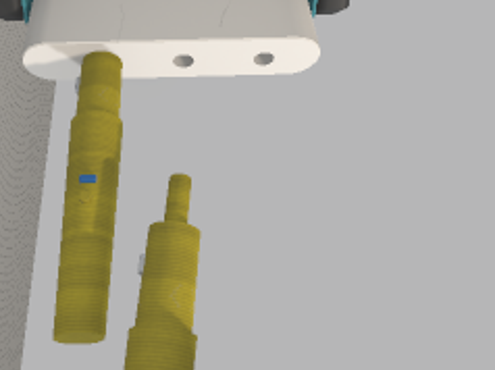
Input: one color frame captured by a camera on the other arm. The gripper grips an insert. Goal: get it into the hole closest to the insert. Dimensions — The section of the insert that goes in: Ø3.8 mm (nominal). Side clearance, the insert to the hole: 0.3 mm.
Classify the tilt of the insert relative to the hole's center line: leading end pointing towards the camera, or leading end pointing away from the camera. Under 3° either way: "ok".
ok
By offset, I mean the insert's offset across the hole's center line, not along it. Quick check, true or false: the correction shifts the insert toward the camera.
False
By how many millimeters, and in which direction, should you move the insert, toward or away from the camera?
4.0 mm away from the camera
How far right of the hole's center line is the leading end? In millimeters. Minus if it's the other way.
-1.3
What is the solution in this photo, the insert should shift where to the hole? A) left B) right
B
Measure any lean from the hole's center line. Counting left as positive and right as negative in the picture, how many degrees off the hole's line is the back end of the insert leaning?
8°
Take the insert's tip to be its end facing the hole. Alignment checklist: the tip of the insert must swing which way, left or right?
left
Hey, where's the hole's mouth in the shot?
(183, 61)
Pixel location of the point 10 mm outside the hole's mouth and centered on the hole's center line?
(185, 101)
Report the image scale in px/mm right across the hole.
4.8
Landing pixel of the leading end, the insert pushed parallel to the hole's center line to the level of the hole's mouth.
(176, 49)
